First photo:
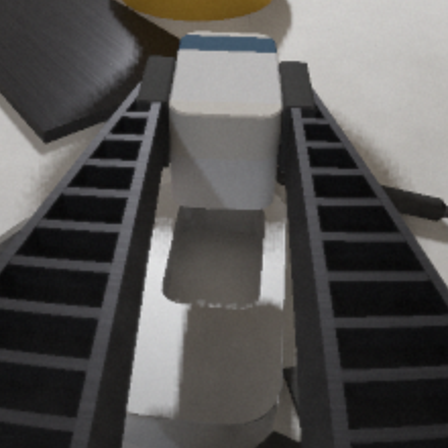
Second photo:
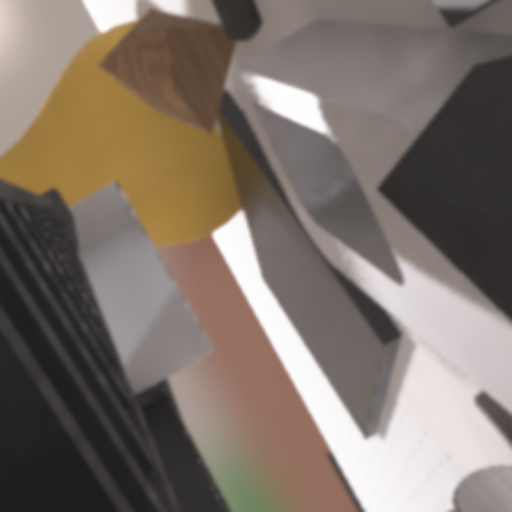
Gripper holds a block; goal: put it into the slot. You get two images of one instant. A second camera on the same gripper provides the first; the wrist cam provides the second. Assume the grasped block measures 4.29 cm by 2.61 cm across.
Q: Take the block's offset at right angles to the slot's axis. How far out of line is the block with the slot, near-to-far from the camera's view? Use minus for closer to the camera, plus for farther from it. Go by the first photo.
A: +6.4 mm
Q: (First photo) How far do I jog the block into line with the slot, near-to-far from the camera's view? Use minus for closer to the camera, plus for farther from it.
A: -6.4 mm
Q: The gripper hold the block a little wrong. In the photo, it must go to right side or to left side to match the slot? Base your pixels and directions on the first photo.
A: Left side
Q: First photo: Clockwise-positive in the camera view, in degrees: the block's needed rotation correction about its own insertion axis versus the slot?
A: 4°
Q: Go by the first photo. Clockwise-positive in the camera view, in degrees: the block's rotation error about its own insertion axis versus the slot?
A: -4°
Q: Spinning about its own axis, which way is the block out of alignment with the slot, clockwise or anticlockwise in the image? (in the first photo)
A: It's out anticlockwise.
